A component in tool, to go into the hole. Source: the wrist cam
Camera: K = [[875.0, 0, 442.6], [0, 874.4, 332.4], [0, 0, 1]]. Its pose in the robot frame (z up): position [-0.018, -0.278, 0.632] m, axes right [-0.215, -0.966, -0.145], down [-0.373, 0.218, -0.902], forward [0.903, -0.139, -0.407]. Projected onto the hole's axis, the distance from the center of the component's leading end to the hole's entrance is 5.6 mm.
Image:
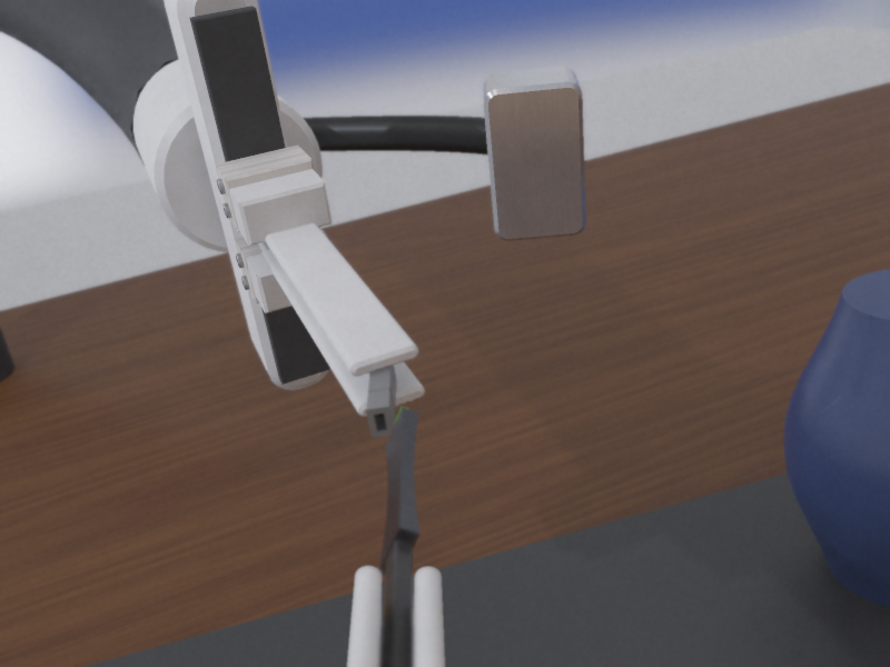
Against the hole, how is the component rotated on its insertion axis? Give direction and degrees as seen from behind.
Clockwise 30°
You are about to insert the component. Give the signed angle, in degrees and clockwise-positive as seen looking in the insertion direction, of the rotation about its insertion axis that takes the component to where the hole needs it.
-30°
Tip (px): (402, 414)
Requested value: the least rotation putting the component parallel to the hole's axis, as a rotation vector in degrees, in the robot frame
[0, 0, 0]
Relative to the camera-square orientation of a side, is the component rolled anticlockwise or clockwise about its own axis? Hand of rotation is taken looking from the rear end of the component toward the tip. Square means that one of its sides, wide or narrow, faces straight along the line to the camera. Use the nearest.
Clockwise
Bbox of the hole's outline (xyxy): [373, 413, 387, 431]
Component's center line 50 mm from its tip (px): (398, 592)
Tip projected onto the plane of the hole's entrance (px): (402, 399)
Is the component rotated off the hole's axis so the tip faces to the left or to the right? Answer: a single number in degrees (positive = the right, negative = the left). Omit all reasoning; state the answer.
0
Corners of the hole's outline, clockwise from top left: (373, 414), (383, 413), (387, 429), (377, 431)
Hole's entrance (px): (380, 422)
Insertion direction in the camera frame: [-0.03, -0.43, 0.90]
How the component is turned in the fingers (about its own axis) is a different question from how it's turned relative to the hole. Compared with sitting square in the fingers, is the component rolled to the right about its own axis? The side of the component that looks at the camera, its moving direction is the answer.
Yes
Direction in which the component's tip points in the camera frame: [-0.03, -0.43, 0.90]
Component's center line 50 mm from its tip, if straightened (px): (398, 592)
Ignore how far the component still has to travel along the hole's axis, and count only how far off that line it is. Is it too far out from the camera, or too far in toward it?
Too far in toward the camera, 5.5 mm.
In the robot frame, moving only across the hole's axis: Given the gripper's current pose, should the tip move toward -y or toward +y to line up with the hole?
+y
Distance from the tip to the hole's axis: 6.9 mm
